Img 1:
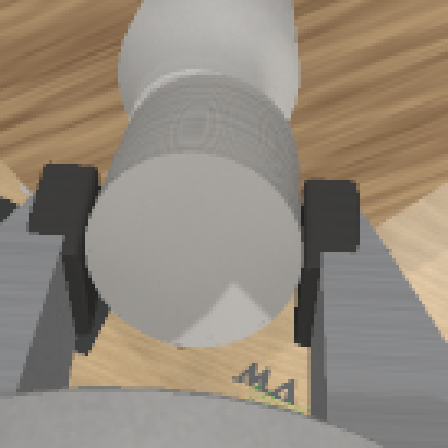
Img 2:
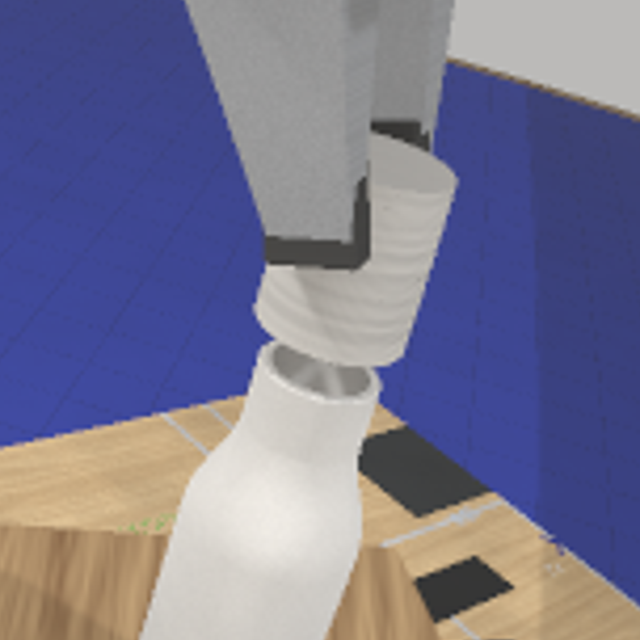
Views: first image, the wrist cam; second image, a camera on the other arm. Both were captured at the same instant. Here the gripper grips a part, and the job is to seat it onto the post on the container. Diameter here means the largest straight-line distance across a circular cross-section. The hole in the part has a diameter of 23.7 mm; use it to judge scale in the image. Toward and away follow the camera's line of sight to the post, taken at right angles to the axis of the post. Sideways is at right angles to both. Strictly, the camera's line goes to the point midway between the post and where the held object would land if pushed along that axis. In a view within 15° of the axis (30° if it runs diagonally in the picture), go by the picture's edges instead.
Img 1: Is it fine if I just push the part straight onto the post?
Not yet. Move the part 0.3 cm left. Then slide it straight on.
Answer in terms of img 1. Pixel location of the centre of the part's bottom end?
[210, 161]
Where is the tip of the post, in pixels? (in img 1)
[197, 139]
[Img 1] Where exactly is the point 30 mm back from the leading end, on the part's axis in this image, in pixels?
[195, 249]
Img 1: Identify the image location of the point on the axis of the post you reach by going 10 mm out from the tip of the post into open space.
[192, 162]
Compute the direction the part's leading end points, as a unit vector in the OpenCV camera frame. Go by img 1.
[0.01, -0.54, 0.84]
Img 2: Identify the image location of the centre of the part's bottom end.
[329, 328]
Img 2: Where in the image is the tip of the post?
[320, 368]
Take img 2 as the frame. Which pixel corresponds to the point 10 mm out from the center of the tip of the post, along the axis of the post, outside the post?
[335, 319]
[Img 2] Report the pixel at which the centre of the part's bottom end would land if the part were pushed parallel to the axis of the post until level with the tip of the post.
[315, 373]
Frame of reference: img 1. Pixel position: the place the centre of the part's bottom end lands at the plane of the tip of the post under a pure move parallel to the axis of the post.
[213, 140]
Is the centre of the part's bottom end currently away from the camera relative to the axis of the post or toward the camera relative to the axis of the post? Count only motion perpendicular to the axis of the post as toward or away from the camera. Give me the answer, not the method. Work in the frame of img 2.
Toward
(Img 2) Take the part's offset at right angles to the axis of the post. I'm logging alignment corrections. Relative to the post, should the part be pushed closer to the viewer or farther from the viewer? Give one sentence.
It should be pushed farther from the viewer.
